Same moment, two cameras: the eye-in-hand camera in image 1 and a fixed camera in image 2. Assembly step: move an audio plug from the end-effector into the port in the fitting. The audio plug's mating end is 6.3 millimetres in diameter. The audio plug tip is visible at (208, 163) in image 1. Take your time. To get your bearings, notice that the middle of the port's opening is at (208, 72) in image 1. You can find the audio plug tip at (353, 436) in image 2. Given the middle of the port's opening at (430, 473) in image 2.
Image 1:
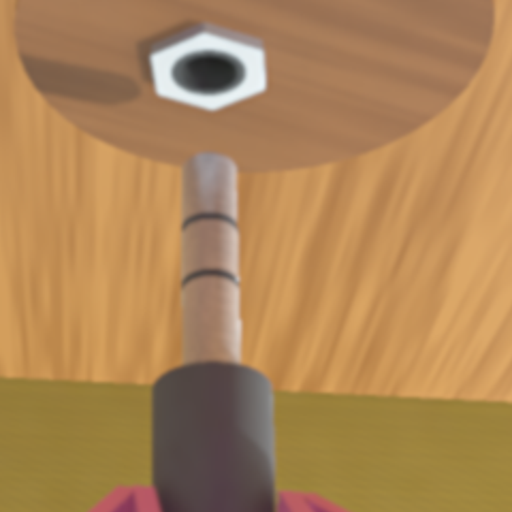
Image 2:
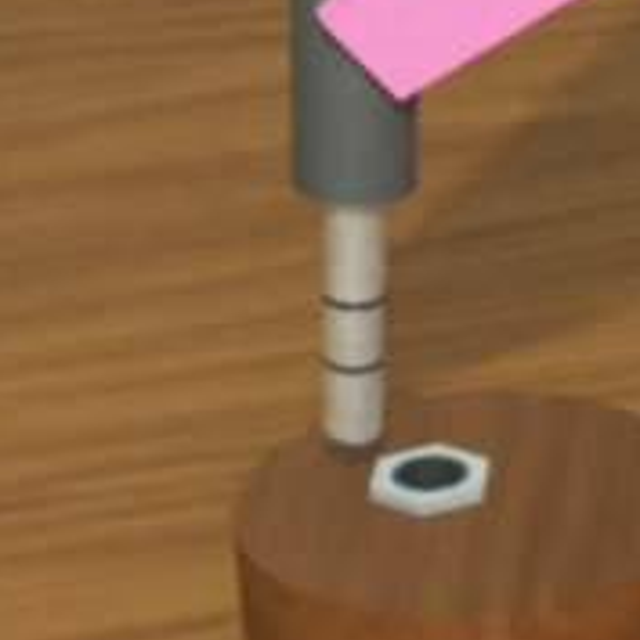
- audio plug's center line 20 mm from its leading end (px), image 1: (210, 310)
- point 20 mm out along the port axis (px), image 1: (204, 227)
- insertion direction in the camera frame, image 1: [0.05, -0.93, 0.37]
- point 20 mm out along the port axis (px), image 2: (419, 309)
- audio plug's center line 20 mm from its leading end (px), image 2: (353, 268)
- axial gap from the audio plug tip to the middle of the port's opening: 0.007 m
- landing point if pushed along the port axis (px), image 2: (357, 488)
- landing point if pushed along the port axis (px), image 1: (209, 116)

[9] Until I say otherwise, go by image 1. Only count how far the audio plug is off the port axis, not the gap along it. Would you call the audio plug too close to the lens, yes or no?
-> No

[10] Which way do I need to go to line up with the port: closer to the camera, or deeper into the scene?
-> Closer to the camera.

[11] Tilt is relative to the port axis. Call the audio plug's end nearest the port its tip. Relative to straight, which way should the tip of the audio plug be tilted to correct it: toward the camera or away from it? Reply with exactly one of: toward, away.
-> toward

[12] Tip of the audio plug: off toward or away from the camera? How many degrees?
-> Away, 4°

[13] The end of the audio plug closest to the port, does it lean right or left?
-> It leans left.

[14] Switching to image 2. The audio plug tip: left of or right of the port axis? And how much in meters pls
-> 0.008 m left

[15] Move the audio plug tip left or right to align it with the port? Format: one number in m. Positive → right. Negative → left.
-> +0.008
